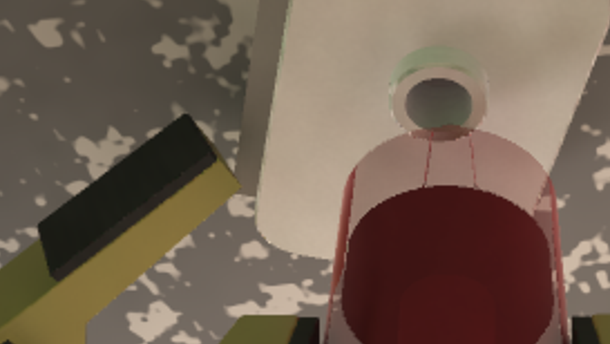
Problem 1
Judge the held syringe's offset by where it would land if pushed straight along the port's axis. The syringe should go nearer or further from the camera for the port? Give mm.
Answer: Nearer, 4 mm.
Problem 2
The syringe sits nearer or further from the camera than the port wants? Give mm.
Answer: Further, 4 mm.
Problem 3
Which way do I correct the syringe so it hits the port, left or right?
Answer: left
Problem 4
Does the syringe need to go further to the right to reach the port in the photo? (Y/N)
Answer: N
